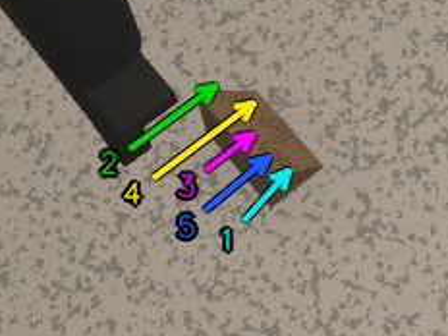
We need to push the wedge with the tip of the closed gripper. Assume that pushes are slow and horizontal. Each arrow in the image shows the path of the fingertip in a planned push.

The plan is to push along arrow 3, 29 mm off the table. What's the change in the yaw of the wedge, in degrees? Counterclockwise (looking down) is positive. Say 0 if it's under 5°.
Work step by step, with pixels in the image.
The push goes from [207, 169] to [252, 134].
In the image, it goes mostly right.
The center of mass is at [255, 143]. Projected to the push's height, it's at [254, 133].
The push's line passes through the center of mass.
Pushing right, through the center of mass, slides it with almost no turn.
Answer: 0
